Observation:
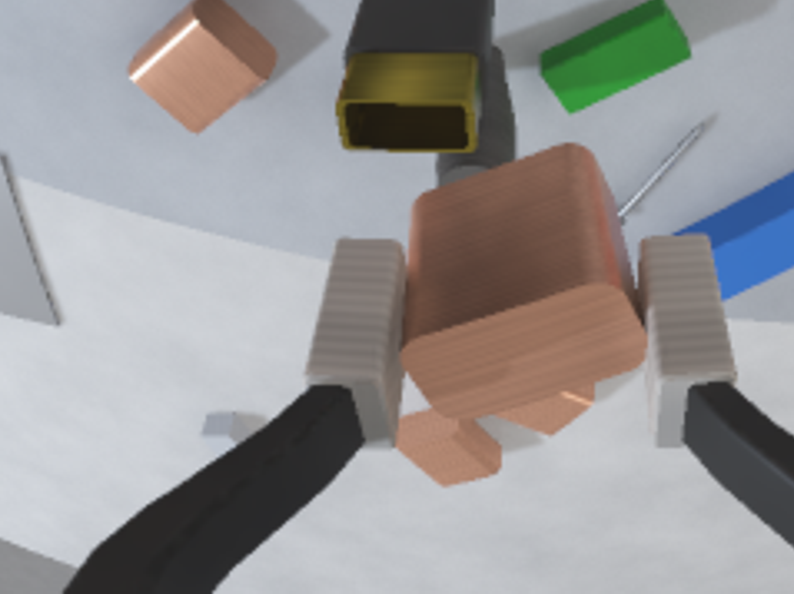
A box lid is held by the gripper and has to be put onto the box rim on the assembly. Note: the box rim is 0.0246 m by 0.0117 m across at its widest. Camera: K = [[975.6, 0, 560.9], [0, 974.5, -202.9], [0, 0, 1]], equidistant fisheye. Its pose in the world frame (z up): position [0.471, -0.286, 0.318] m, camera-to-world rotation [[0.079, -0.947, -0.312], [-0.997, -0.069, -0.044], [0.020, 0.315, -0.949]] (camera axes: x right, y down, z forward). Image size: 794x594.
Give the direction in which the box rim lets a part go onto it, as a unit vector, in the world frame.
[0.00, 0.00, -1.00]
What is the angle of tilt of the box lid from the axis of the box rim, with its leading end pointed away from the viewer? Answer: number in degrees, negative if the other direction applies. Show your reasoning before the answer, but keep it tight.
Leading end at (513, 209)
30 mm back along its center line: (524, 339)
If it were straight, that would be at (509, 357)
The difference has a component of 17.5 px toward the viewer
At about 4.68 px/mm, that's 17.5 / 4.68 = 3.7 mm
Its rear end leans asin(3.7 / 30) = 7° that way, so its leading end points away from the viewer
Answer: 7
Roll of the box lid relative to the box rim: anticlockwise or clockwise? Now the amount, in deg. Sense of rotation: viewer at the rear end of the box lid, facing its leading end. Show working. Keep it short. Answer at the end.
Across its leading end, its midline runs from (424, 238) to (604, 176)
Matched to the box rim, that would run from (416, 213) to (610, 202)
So it's rolled about 20° anticlockwise
Answer: 20° anticlockwise
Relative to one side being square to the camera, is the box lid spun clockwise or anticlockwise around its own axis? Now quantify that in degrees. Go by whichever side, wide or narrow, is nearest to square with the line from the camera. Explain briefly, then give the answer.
Across its leading end, its midline runs from (424, 238) to (604, 176)
Square to the camera, that would run from (416, 214) to (610, 201)
So it's rolled about 19° anticlockwise
Answer: 19° anticlockwise
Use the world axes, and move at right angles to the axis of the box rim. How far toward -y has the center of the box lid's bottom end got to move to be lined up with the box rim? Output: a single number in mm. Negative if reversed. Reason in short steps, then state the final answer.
Move to the right ≈ -19.0 mm, along [-0.06, -1.00, 0.00]
Move away from the viewer ≈ 4.9 mm, along [-1.00, 0.06, 0.00]
y: -19.0 × -1.0 + 4.9 × 0.06 = 19.3 mm
Answer: -19.3
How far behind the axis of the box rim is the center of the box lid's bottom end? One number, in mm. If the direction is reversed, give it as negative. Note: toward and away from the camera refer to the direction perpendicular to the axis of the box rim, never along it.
-4.9
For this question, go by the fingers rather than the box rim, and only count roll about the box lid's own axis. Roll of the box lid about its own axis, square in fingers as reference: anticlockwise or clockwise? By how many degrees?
21° anticlockwise
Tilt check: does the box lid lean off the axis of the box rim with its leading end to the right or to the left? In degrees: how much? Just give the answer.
3° left
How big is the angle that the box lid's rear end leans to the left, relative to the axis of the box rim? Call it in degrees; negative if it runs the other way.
-3
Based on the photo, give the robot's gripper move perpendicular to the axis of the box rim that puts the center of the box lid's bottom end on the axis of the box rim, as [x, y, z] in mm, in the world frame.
[-3.8, 19.3, 0.0]
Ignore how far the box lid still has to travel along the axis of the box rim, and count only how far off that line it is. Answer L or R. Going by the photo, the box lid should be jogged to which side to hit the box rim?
L
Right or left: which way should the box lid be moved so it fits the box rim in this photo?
left
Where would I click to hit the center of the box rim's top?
(406, 126)
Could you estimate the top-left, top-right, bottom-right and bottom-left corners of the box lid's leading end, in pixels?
(401, 198), (584, 133), (623, 215), (447, 276)
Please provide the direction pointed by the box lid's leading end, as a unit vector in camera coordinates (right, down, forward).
[-0.09, -0.20, 0.98]
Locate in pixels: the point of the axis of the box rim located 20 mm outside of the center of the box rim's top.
(392, 201)
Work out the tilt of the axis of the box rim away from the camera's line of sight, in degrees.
38
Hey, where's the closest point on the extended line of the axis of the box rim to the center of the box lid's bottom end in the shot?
(389, 217)
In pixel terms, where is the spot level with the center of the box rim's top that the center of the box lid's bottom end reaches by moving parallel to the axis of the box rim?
(516, 118)
